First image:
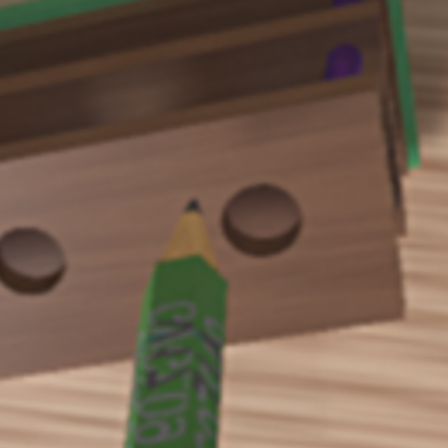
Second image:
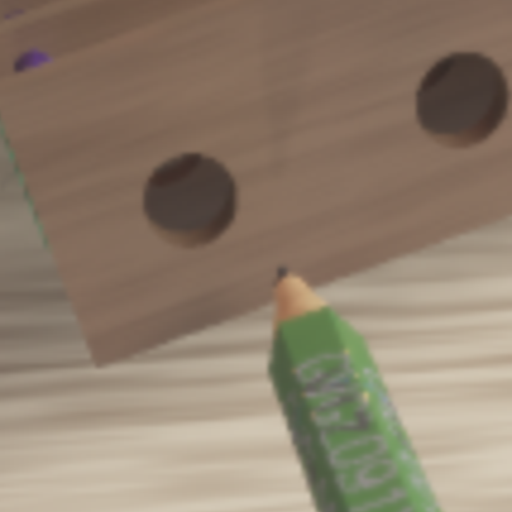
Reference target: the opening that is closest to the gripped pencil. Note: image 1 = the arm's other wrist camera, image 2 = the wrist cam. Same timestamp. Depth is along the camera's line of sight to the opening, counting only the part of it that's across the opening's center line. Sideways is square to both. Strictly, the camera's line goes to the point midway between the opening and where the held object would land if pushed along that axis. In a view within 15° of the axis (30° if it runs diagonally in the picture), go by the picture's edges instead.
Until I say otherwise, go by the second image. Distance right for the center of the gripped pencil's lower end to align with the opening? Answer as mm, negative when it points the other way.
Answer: -5.7

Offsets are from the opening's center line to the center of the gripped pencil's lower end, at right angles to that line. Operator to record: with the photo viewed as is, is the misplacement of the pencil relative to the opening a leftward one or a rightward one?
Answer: Rightward

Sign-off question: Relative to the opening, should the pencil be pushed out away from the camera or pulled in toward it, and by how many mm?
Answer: In toward the camera, 9.8 mm
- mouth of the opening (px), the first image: (261, 221)
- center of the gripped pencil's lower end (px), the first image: (193, 201)
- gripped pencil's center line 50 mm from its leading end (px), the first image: (174, 402)
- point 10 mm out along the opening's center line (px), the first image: (257, 257)
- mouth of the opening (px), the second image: (190, 201)
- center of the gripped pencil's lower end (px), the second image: (281, 270)
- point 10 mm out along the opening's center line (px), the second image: (203, 228)
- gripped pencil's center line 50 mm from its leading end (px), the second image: (356, 457)
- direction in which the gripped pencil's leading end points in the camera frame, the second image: [-0.15, -0.56, 0.81]
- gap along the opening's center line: 8.1 mm
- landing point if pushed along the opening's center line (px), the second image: (269, 247)
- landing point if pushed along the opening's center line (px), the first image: (199, 173)
